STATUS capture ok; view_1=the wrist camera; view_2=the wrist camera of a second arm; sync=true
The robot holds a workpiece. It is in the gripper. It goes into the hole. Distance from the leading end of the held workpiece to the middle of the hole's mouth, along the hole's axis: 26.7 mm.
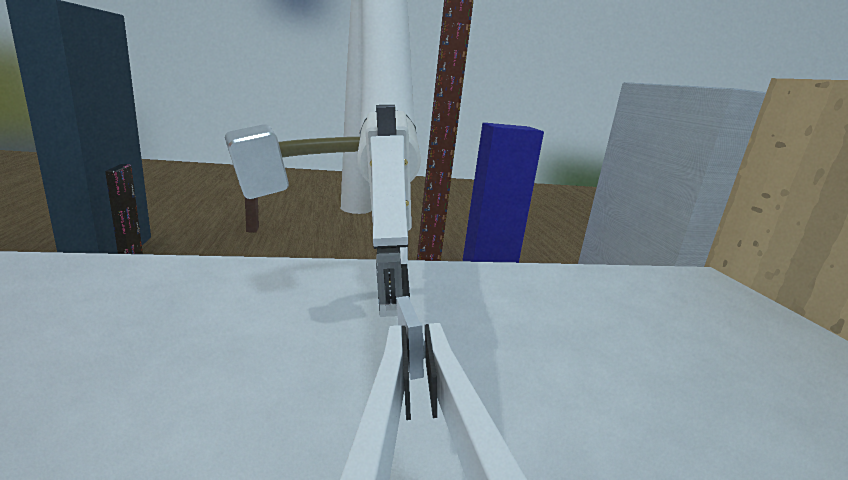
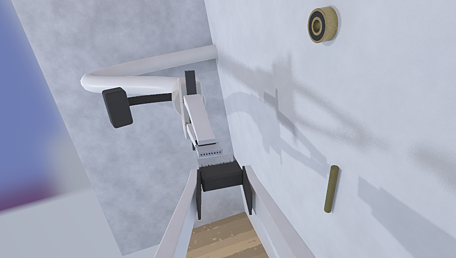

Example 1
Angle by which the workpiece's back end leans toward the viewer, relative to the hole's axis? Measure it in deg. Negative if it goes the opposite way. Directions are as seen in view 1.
-0.7
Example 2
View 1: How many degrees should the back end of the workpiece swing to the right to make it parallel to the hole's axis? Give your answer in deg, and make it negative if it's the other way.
-9.9
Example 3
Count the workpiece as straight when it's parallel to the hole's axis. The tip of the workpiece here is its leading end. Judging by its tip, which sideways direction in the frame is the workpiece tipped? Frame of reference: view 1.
Left
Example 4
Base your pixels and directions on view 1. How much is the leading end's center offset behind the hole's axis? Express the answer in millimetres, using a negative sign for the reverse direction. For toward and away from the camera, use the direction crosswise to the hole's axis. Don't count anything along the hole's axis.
1
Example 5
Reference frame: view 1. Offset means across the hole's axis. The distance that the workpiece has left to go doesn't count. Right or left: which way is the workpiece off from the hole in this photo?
It's off to the right.
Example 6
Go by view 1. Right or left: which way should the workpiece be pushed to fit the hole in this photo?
It should be pushed to the left.
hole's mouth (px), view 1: [390, 290]
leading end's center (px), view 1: [403, 319]
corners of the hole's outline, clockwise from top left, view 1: [383, 268], [394, 268], [396, 310], [386, 310]
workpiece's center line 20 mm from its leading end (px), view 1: [413, 346]
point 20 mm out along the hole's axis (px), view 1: [390, 310]
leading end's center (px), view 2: [210, 153]
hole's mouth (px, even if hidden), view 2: [215, 162]
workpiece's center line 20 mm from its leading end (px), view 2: [207, 147]
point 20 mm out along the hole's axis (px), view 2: [211, 151]
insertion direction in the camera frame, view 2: [0.25, 0.37, -0.89]
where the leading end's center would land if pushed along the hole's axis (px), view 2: [216, 168]
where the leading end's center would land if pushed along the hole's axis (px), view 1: [401, 290]
